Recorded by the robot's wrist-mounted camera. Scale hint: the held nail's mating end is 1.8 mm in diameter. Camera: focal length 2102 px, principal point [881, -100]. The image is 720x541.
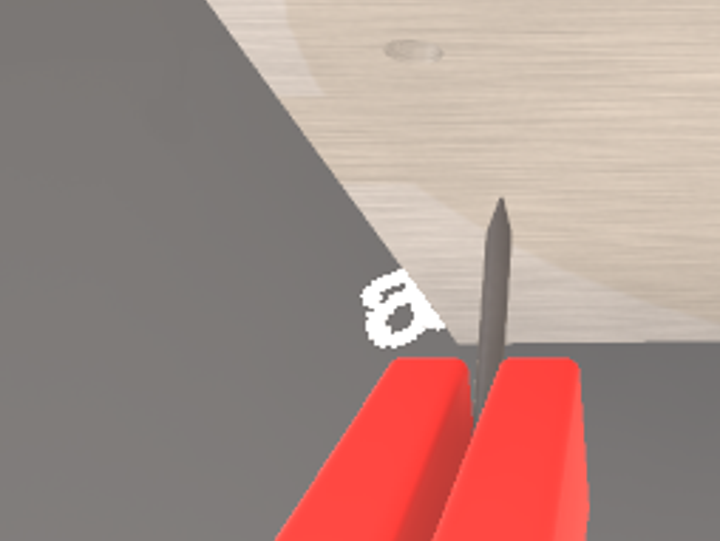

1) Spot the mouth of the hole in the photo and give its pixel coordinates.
[413, 51]
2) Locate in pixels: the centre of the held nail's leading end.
[501, 197]
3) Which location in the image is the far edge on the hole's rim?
[413, 63]
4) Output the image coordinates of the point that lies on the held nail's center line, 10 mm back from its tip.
[492, 333]
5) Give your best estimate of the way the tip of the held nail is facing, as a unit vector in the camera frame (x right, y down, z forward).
[-0.03, -0.86, 0.51]
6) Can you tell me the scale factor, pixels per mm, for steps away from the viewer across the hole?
5.7
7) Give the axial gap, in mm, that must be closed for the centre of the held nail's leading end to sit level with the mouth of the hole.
9 mm
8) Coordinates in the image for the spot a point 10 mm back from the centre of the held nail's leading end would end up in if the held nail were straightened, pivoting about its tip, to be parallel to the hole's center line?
[489, 335]
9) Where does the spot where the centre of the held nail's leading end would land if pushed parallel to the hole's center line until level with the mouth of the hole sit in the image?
[512, 80]
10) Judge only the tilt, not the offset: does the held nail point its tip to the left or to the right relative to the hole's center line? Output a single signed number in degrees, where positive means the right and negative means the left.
-1
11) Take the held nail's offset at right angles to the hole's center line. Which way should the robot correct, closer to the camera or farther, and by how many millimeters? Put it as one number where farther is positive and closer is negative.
-4 mm
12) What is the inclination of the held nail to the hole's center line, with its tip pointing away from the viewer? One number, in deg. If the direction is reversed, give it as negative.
3
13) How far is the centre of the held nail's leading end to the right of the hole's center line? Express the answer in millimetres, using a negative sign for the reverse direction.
7
